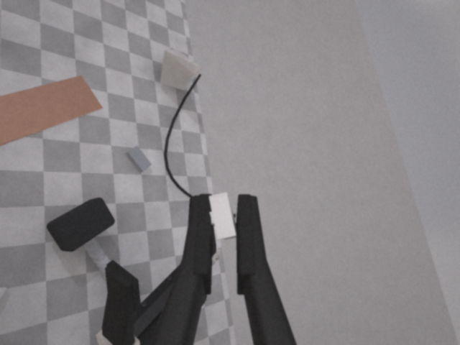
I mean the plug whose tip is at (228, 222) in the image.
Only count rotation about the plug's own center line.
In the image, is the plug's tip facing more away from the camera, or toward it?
Away
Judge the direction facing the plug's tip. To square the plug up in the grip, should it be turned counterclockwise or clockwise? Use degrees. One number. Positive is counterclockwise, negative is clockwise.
12
